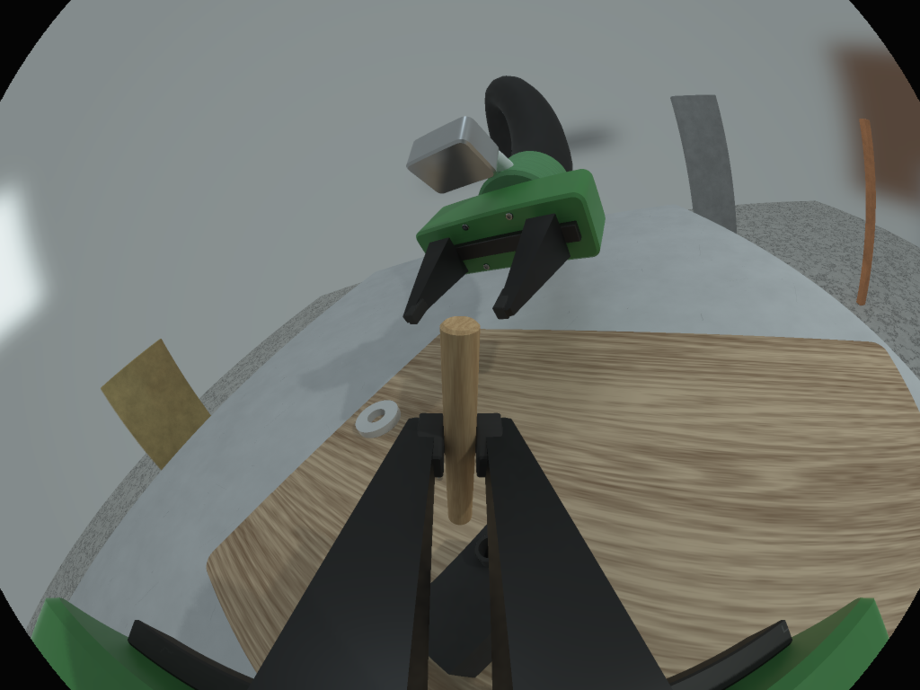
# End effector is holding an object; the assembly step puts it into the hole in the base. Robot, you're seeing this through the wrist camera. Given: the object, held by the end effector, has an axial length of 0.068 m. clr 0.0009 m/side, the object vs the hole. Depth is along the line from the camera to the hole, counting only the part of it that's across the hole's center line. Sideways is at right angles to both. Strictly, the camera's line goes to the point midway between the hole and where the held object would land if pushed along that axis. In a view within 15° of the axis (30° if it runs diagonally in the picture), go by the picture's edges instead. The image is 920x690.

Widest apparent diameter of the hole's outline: 24 px
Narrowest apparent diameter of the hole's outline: 20 px
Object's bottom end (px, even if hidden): (460, 516)
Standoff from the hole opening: 28.7 mm
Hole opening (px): (490, 547)
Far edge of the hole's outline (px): (484, 539)
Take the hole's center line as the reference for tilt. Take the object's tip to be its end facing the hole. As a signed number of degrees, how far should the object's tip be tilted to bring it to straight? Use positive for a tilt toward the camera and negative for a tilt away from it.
+10°
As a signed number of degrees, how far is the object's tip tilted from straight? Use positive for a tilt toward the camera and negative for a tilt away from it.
-10°
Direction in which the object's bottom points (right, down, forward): [0.00, 0.87, 0.49]
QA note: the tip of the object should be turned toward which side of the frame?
Right
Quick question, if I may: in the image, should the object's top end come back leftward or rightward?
It should come back 16° leftward.
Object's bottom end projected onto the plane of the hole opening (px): (483, 550)
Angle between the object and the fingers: 90 deg
